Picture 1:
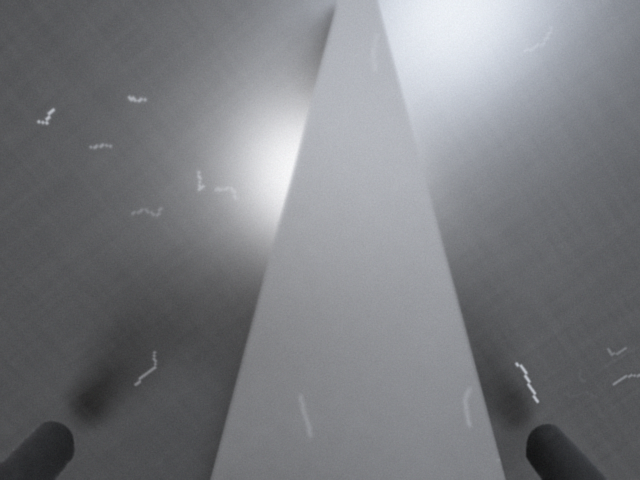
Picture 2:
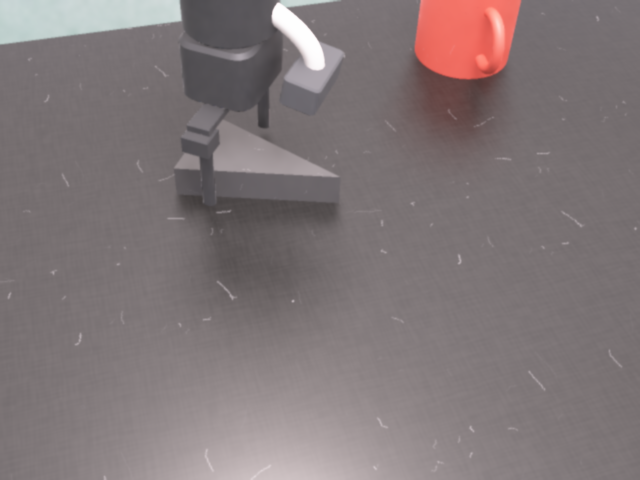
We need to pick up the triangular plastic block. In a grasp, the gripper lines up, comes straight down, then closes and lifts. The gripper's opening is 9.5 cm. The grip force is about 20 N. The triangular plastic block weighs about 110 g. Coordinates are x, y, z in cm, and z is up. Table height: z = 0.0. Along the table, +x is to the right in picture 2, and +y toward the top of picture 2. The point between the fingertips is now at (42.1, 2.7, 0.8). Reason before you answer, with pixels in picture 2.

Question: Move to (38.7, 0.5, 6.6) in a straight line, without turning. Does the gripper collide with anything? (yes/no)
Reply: Path of the gripper's tip: (238, 161) to (186, 119)
Height above the table: 0.8 cm to 6.6 cm
Nothing is in the way.
Answer: no
